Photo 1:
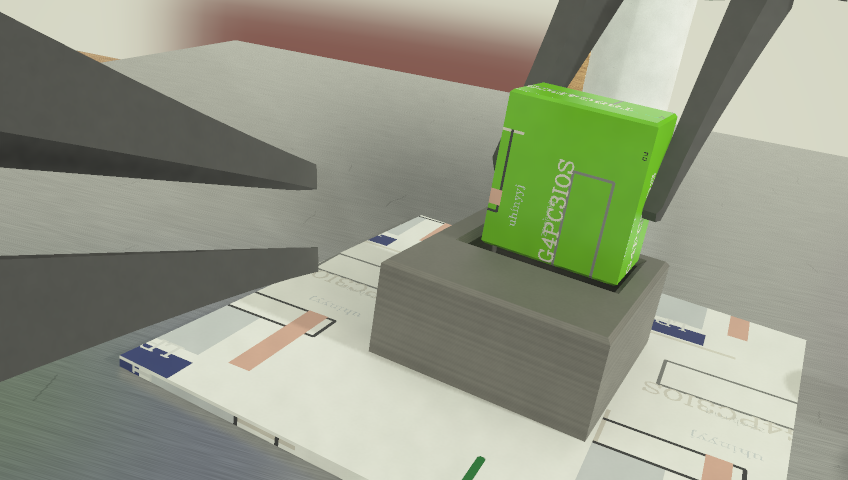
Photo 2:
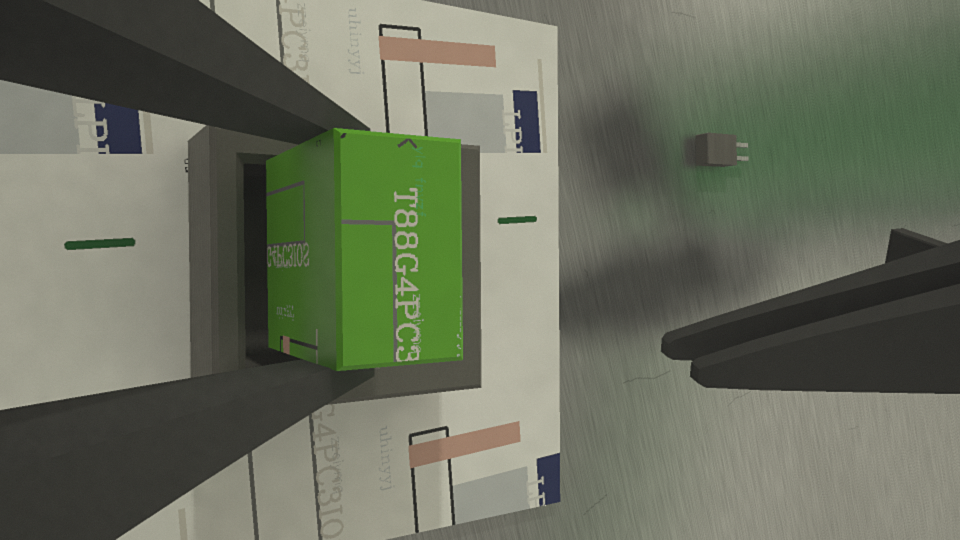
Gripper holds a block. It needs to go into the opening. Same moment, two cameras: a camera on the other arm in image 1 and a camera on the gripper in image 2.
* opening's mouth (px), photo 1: [553, 250]
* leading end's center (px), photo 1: [559, 252]
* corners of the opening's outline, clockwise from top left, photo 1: [464, 239], [502, 217], [638, 260], [613, 289]
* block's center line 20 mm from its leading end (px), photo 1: [575, 188]
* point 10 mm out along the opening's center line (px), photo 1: [560, 218]
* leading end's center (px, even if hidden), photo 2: [320, 254]
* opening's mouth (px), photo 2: [311, 265]
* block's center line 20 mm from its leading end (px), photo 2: [351, 252]
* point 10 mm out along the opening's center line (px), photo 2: [326, 266]
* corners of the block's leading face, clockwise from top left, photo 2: [269, 165], [365, 171], [367, 336], [271, 342]
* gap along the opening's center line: 0.1 cm
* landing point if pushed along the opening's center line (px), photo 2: [319, 254]
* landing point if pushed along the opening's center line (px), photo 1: [559, 254]
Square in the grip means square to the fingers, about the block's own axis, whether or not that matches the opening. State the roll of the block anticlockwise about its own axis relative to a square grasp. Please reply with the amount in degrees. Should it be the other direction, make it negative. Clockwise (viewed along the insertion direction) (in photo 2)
0
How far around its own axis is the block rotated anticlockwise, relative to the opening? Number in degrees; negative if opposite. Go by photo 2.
0
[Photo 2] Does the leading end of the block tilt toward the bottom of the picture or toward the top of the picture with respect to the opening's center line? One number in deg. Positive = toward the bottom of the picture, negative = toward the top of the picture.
0
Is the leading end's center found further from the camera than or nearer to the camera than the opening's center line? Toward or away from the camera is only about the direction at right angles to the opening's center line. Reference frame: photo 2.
further
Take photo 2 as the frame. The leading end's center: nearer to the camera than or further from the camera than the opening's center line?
further
